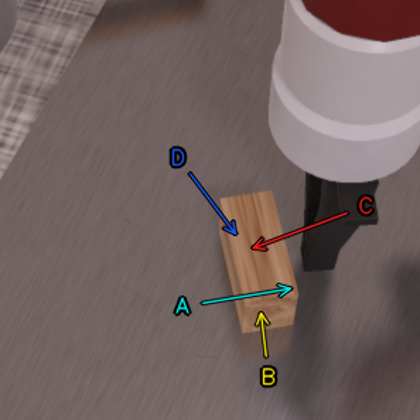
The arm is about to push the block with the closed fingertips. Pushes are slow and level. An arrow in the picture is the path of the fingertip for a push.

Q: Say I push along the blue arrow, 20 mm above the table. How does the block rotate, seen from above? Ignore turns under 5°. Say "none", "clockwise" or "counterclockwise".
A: none
